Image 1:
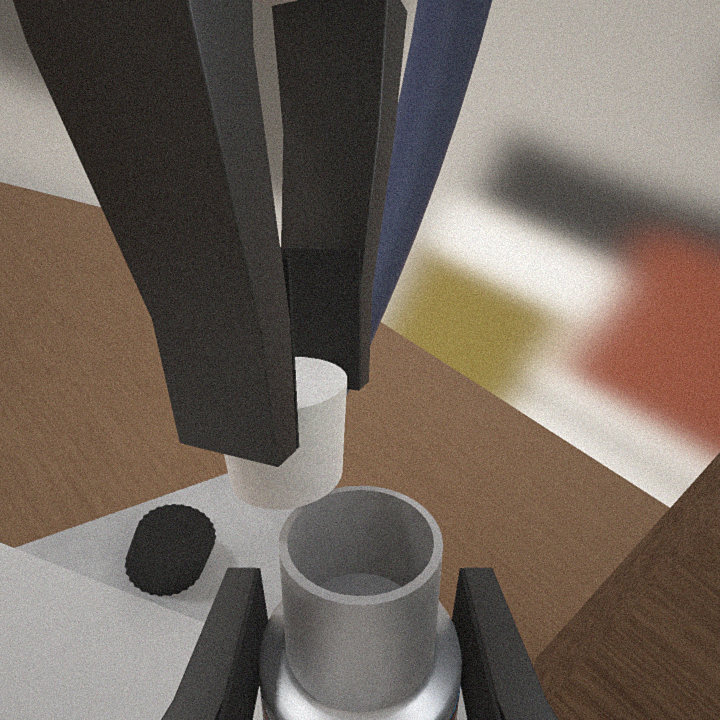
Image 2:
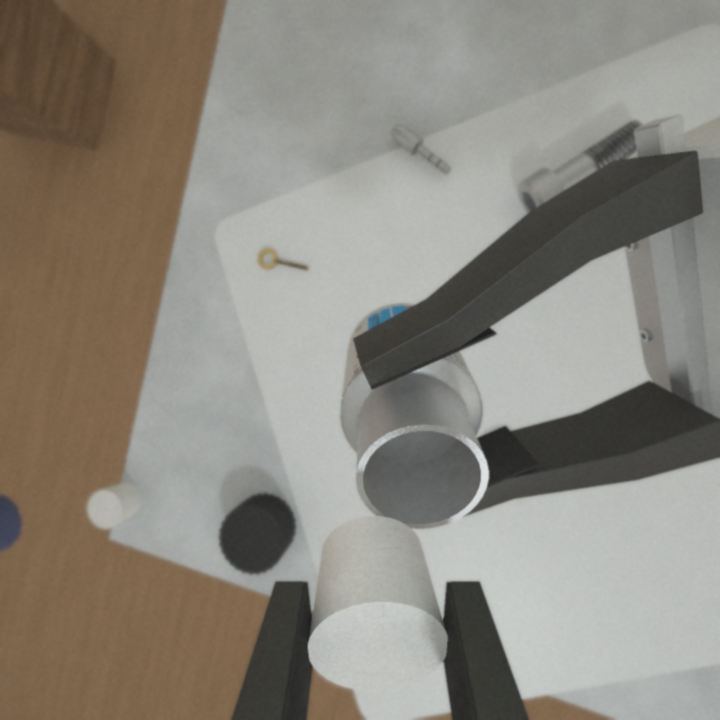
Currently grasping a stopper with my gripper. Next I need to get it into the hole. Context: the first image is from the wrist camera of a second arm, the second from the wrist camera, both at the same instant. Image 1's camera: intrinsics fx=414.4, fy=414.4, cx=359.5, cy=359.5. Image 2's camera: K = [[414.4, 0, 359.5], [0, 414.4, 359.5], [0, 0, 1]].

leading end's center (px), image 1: (287, 471)
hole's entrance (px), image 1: (360, 534)
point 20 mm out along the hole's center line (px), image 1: (361, 447)
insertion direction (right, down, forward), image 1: [0.00, 0.95, 0.31]
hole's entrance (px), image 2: (421, 480)
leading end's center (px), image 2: (372, 554)
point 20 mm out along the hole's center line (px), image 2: (432, 546)
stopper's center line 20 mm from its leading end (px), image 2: (376, 627)
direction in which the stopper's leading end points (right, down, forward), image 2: [-0.03, -0.40, 0.91]
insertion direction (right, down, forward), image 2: [0.02, -0.41, 0.91]
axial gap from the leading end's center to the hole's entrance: 0.8 mm
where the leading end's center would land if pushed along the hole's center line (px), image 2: (372, 551)
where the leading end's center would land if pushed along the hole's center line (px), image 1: (287, 474)
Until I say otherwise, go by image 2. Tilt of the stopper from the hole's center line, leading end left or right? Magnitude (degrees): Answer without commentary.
left, 3 degrees
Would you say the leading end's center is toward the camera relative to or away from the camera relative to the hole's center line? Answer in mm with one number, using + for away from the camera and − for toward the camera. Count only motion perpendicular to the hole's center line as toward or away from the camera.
24.0
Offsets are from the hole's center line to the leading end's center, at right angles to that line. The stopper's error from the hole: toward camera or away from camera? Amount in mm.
Away from camera, 24.0 mm.
